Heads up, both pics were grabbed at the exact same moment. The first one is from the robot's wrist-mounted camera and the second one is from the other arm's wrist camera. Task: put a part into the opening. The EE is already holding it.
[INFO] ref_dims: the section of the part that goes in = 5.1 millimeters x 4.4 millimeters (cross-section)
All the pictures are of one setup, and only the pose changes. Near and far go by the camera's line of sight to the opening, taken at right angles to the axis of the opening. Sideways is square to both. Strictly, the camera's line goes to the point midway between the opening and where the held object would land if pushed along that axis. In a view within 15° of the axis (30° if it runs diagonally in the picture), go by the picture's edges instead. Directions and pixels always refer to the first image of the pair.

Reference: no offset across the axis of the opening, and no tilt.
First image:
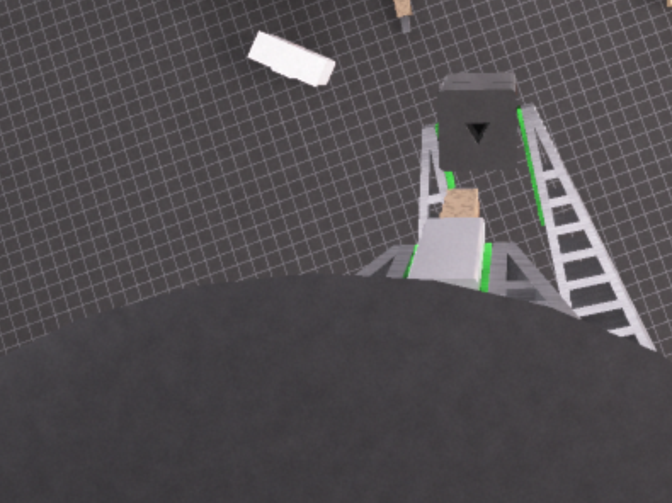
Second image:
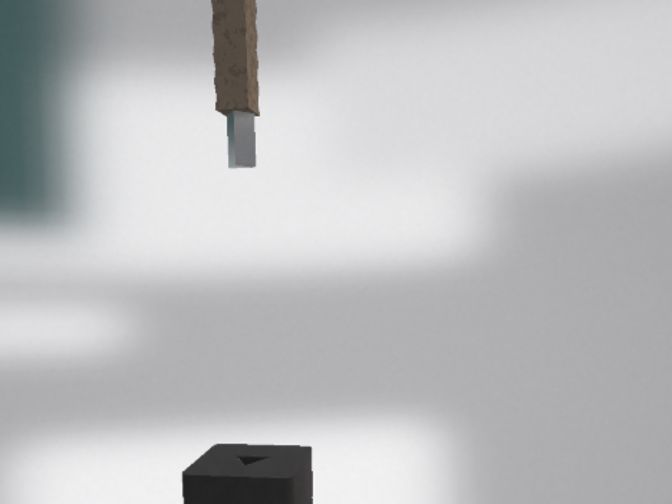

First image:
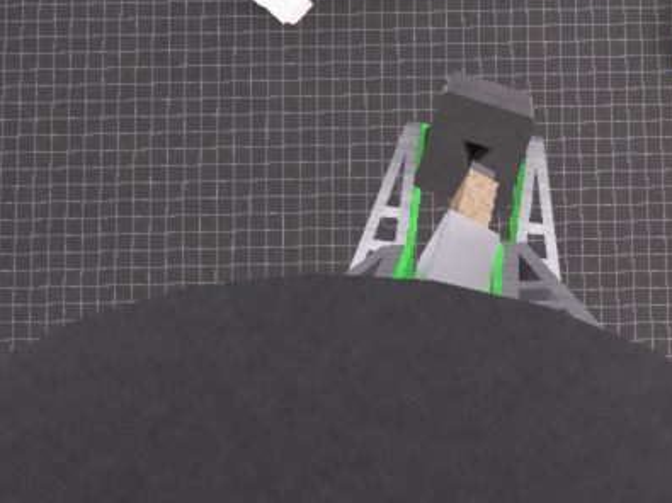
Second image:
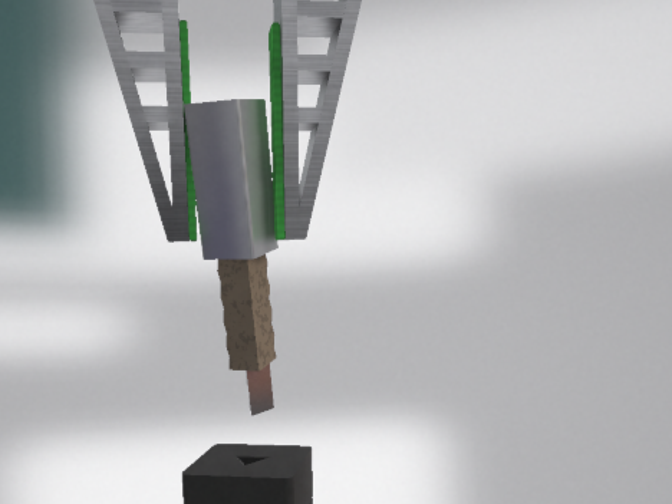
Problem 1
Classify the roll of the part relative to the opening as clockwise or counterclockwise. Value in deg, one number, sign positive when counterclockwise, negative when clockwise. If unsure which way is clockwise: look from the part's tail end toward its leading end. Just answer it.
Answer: -11
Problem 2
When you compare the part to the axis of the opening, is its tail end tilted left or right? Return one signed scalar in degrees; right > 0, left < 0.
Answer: -3
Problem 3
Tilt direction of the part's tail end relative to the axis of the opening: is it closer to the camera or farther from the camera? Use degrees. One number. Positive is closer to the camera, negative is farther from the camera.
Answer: -9
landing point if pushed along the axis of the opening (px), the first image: (482, 158)
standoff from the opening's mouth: 9.5 mm

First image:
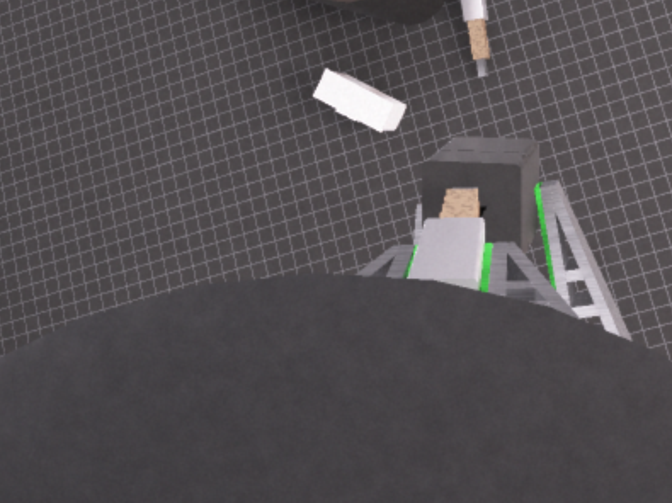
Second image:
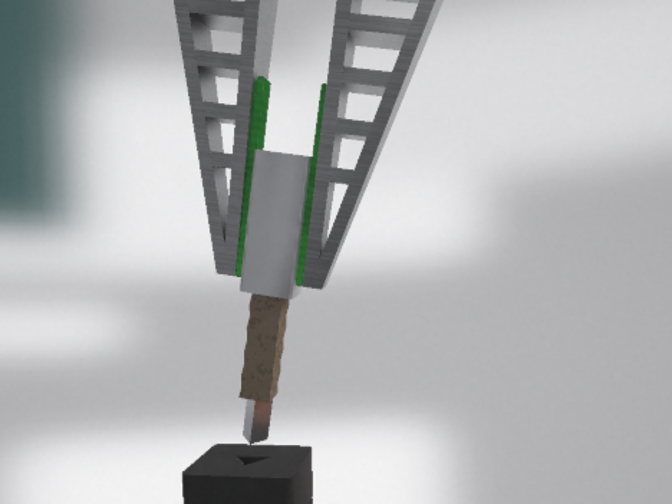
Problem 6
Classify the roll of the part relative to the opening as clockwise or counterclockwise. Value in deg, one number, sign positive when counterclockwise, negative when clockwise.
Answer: 1
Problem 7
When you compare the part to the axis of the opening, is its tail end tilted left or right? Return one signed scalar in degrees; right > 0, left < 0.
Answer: 9
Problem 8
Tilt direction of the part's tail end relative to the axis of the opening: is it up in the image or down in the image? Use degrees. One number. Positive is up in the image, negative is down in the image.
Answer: -3
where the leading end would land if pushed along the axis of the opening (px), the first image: (468, 191)
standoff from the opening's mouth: 2.5 mm

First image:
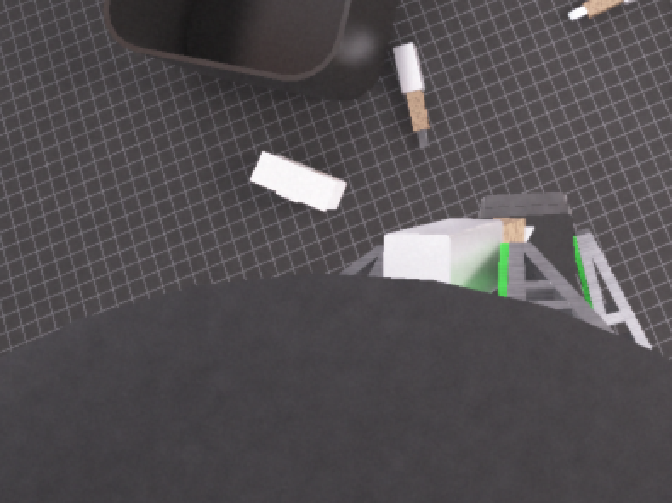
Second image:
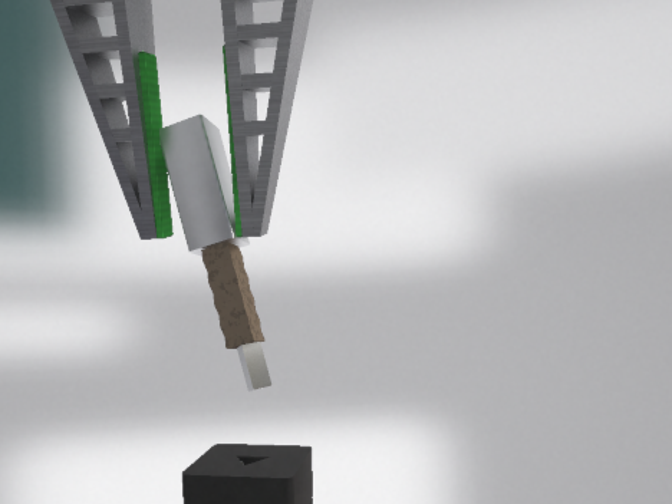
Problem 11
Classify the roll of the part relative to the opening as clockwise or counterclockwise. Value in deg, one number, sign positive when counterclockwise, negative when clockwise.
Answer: -2
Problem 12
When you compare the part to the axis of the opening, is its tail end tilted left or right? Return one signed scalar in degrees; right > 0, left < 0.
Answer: -16
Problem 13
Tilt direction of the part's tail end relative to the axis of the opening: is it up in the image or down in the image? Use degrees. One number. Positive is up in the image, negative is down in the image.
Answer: 7
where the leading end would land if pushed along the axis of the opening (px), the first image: (522, 221)
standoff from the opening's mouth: 11.5 mm

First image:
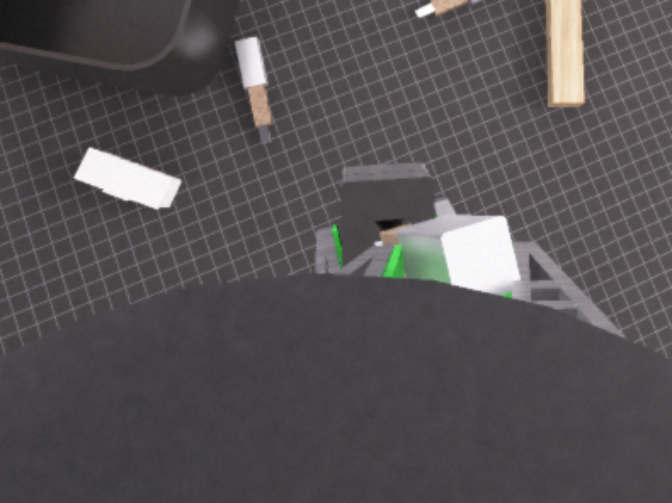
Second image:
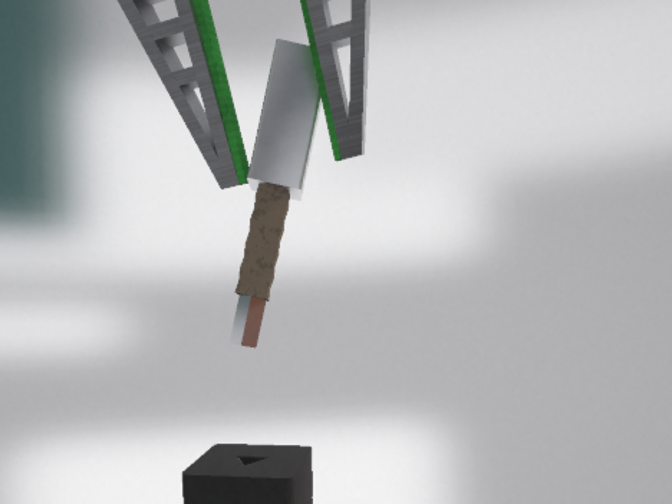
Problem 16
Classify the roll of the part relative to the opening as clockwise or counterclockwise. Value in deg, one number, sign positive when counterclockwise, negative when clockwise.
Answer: 10
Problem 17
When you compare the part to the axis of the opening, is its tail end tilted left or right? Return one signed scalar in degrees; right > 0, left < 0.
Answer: 12
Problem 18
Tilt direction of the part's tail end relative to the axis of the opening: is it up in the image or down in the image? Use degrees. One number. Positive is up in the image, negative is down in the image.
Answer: 9
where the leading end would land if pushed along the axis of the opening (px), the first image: (384, 224)
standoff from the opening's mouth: 21.3 mm

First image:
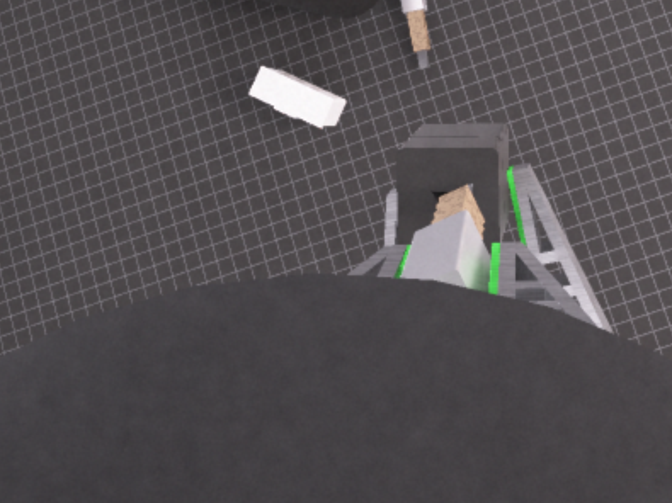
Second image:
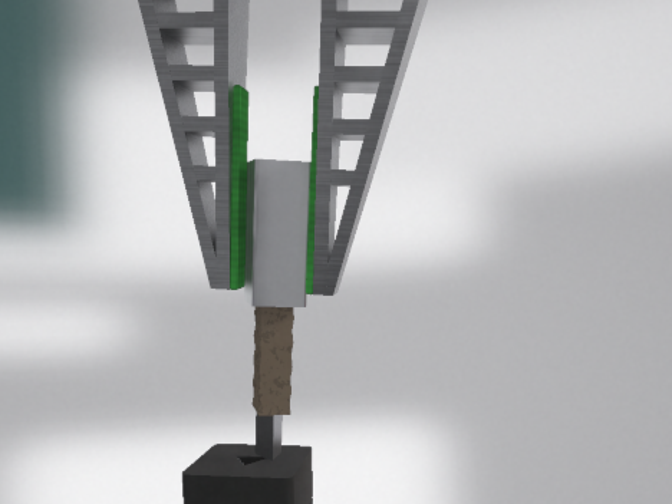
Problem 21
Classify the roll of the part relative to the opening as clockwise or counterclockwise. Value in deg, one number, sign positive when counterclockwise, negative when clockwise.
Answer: 23
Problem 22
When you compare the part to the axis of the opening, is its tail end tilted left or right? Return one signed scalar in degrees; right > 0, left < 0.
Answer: 5
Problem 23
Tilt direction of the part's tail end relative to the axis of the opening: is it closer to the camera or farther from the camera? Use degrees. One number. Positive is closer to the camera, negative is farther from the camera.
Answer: 0
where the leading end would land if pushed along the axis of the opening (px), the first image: (464, 194)
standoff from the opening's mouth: 0.3 mm
